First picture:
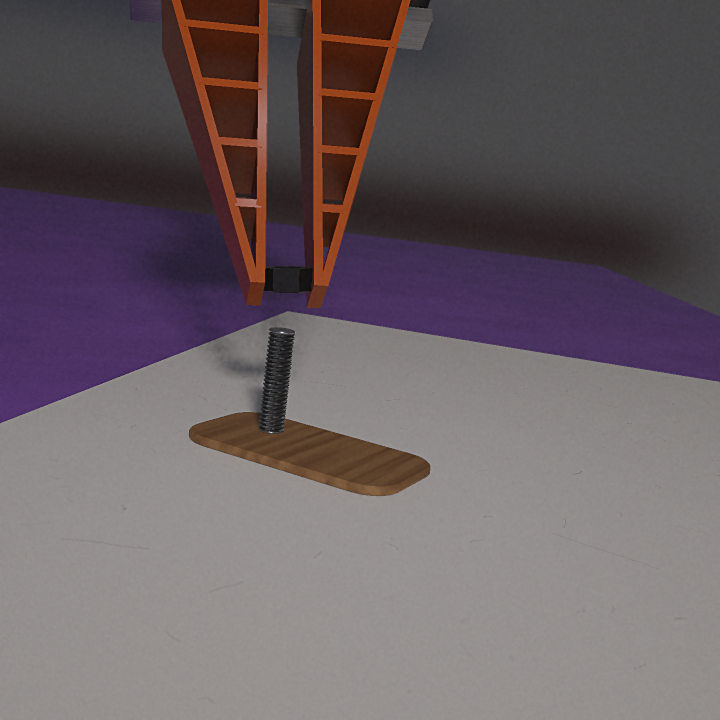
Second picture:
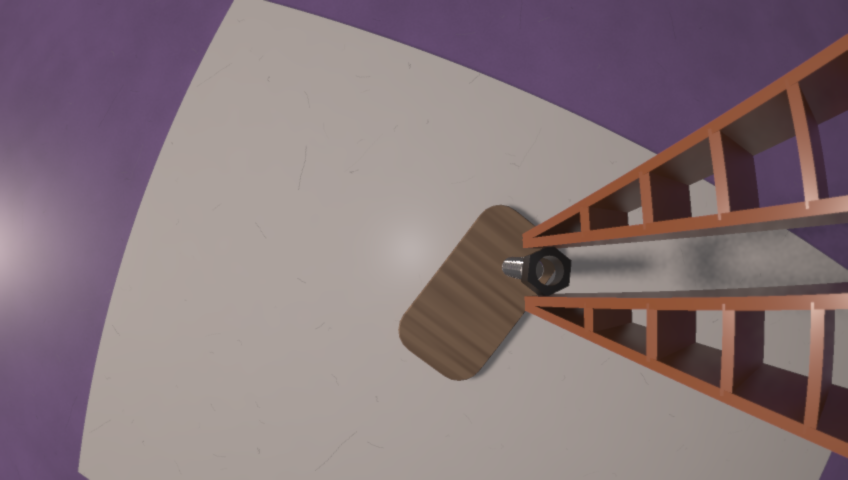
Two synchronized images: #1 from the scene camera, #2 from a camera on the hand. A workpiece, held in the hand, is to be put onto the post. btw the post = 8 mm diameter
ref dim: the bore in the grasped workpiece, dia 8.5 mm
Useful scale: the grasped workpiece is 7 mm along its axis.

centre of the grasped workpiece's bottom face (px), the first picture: (287, 290)
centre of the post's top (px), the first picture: (282, 329)
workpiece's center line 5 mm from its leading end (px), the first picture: (287, 273)
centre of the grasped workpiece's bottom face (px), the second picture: (542, 272)
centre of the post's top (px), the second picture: (532, 270)
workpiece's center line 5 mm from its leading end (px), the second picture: (547, 271)
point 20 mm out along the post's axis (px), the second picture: (550, 272)
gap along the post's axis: 12 mm
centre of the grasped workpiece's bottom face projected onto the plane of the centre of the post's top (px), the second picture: (532, 270)
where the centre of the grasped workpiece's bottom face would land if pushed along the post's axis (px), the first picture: (282, 329)
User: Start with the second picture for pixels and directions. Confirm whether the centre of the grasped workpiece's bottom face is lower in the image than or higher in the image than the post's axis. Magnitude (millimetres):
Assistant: 0 mm
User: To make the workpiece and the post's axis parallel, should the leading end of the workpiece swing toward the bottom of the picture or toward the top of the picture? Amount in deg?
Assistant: up, 6 degrees
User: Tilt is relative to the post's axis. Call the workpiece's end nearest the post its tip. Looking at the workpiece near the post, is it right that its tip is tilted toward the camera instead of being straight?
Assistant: Yes
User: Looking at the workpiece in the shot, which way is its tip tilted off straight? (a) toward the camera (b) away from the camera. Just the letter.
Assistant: a
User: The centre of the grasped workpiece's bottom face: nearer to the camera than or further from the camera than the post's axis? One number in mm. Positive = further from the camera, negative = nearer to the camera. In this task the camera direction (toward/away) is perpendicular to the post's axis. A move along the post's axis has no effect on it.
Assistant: 0
